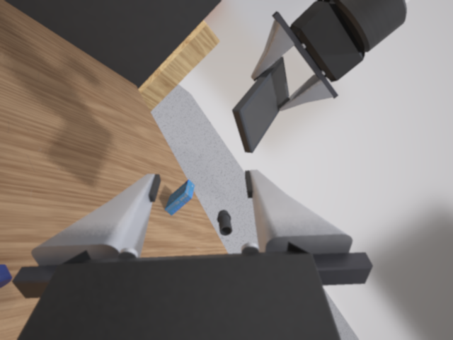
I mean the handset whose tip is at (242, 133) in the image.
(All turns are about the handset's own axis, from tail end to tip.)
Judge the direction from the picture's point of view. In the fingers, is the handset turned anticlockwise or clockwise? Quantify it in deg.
clockwise, 25.2 degrees

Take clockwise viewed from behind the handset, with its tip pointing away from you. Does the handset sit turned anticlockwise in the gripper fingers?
yes

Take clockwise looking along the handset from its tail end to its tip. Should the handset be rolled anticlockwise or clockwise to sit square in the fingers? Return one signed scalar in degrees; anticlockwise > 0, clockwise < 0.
-25.2

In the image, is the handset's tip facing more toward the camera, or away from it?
toward

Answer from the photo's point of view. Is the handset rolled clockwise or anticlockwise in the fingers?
clockwise
